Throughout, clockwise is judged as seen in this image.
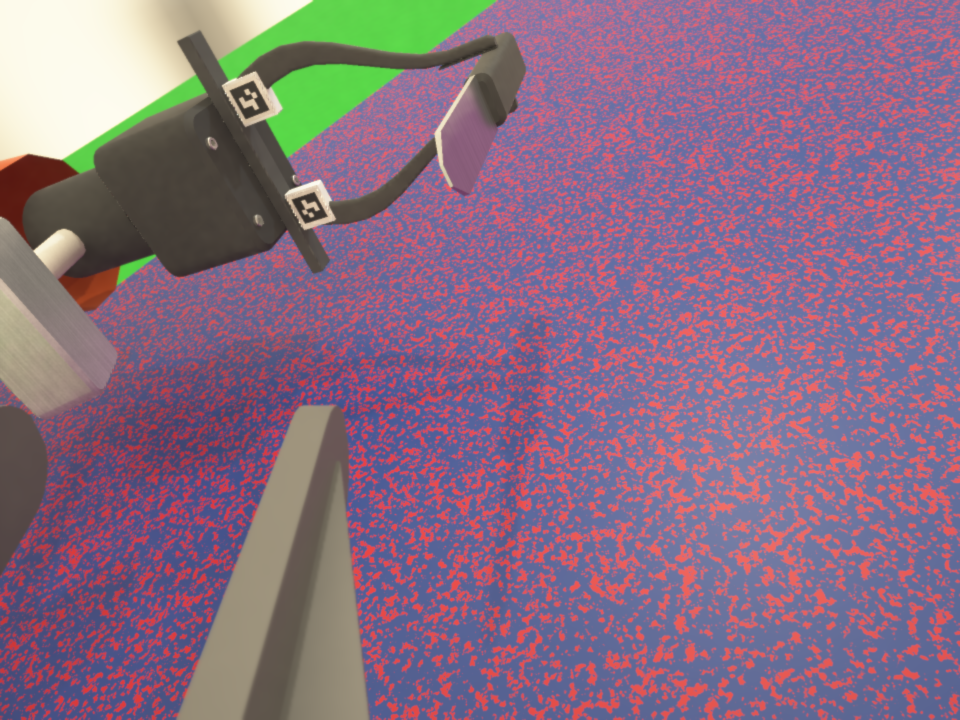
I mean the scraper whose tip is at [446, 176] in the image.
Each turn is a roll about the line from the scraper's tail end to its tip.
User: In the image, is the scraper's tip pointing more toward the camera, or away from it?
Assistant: toward
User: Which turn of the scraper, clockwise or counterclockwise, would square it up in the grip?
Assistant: clockwise
